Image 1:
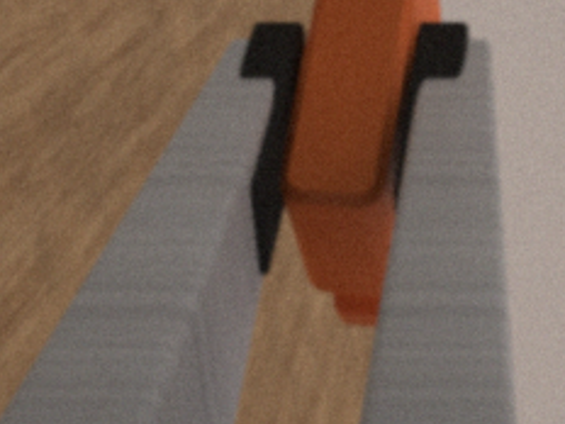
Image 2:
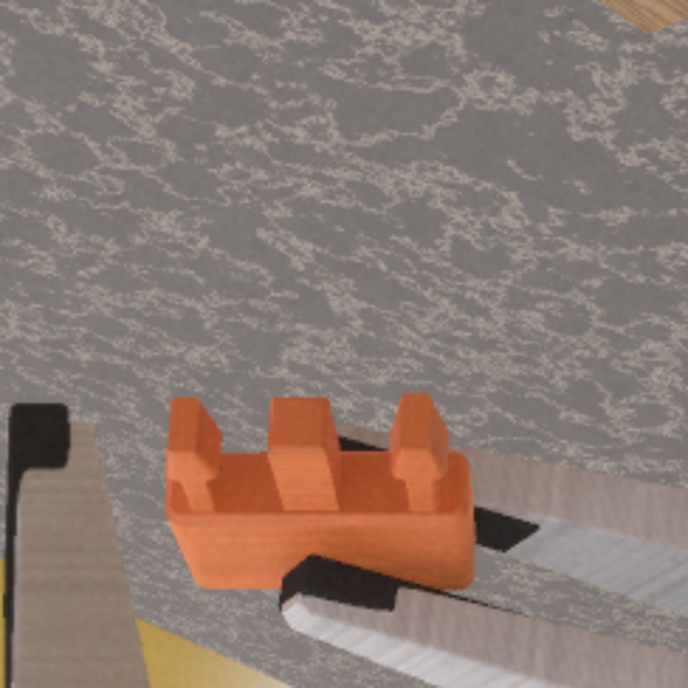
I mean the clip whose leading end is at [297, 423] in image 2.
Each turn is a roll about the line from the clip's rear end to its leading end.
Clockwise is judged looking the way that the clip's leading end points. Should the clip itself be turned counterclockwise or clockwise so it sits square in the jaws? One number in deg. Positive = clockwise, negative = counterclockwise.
-5.5
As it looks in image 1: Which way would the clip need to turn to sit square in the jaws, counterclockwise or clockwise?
Counterclockwise
